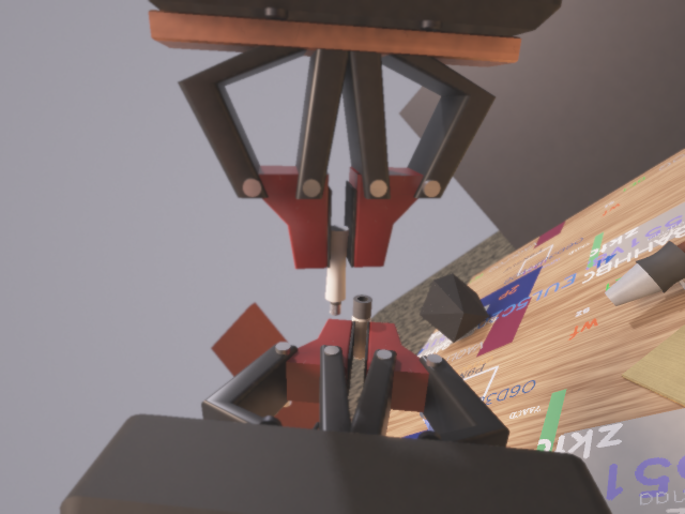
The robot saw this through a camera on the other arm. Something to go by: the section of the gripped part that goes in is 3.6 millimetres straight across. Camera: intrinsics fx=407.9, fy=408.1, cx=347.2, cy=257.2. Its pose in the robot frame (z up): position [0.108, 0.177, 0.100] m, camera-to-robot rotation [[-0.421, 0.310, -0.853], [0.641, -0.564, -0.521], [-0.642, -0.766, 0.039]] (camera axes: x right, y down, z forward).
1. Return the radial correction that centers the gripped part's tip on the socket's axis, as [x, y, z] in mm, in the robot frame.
[-18.1, 1.4, -1.6]
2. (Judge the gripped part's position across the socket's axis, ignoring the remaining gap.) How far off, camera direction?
16 mm too close to the camera.
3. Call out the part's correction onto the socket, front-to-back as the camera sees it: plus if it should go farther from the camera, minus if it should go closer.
+16 mm
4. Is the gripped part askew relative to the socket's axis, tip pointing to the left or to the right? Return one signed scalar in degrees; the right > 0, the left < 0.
0
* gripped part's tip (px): (335, 313)
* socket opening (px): (362, 298)
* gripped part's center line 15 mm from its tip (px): (336, 270)
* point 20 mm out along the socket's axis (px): (365, 246)
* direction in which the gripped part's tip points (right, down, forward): [-0.04, 0.93, 0.36]
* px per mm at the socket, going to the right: 2.8
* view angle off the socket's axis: 63°
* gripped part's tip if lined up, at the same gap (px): (363, 293)
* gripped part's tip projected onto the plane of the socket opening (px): (335, 319)
